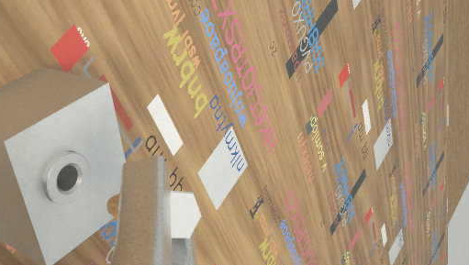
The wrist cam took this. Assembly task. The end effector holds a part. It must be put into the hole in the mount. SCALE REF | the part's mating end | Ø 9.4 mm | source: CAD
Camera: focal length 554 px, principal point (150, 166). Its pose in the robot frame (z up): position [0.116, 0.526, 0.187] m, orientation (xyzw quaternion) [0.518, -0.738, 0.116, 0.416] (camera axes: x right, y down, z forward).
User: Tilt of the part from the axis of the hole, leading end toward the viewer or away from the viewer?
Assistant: away

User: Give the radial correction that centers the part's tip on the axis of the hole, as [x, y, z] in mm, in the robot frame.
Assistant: [0.8, -2.2, 0.0]

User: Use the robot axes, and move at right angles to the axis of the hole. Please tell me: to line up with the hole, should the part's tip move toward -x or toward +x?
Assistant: +x

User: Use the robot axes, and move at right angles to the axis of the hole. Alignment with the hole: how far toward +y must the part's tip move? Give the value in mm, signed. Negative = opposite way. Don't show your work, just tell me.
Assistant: -2.2

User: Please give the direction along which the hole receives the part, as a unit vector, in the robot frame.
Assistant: [0.00, 0.00, -1.00]

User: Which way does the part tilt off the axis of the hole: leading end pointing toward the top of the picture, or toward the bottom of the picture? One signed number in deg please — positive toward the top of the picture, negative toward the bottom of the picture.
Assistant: -8

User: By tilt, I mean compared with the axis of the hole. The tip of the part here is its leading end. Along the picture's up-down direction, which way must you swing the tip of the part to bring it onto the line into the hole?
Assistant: Upward

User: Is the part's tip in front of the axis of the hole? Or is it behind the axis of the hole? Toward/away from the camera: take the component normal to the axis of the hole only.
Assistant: in front

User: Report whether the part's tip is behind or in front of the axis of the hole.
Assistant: in front

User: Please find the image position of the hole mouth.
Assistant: (69, 179)

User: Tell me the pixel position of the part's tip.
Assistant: (115, 205)

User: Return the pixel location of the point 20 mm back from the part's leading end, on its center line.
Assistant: (148, 210)

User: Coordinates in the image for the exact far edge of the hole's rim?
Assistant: (78, 182)

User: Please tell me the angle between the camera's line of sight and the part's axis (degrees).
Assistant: 30°

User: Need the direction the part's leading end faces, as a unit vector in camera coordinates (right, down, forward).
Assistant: [-0.54, -0.01, 0.84]

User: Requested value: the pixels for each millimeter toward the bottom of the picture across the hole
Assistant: 2.8

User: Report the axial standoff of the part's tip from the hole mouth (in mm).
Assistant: 25.6 mm

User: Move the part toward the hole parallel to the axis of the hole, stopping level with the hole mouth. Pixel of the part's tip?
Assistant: (65, 183)
